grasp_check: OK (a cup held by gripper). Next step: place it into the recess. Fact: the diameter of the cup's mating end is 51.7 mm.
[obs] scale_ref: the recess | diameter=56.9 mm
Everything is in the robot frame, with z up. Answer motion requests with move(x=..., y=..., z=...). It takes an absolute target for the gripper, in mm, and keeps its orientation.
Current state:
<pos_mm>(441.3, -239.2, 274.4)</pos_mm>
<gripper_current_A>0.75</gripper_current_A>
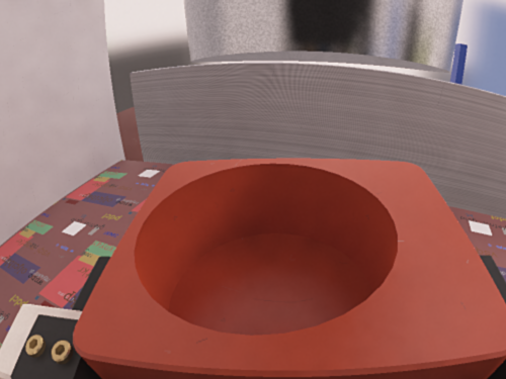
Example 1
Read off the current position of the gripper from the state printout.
(441.3, -239.2, 274.4)
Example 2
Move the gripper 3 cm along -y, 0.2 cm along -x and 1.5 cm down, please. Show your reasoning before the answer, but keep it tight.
Now at (441.3, -239.2, 274.4)
Move by (-2.0, -30.0, -15.0)
x: 441.3 - 2.0 = 439.3
y: -239.2 - 30.0 = -269.2
z: 274.4 - 15.0 = 259.4
Answer: move(x=439.3, y=-269.2, z=259.4)
